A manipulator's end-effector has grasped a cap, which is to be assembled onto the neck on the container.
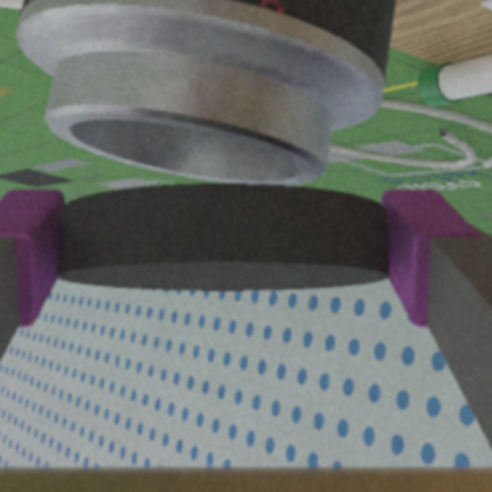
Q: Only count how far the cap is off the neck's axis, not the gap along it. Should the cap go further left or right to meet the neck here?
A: left
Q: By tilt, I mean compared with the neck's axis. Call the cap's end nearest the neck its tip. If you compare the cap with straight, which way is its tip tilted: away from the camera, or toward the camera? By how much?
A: Away from the camera, 2.1 degrees
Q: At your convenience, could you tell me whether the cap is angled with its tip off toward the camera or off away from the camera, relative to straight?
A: Away
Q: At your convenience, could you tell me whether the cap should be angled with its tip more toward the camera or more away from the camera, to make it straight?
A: Toward
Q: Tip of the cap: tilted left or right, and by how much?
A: Left by 9.9°
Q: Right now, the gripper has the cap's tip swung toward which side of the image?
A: Left
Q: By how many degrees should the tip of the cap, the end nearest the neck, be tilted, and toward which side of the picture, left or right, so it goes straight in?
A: 9.9° to the right
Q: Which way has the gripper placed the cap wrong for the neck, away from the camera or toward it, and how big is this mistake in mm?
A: Toward the camera, 6.9 mm.
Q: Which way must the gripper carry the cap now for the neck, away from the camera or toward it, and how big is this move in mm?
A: Away from the camera, 6.9 mm.
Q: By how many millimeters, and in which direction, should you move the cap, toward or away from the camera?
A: 6.9 mm away from the camera
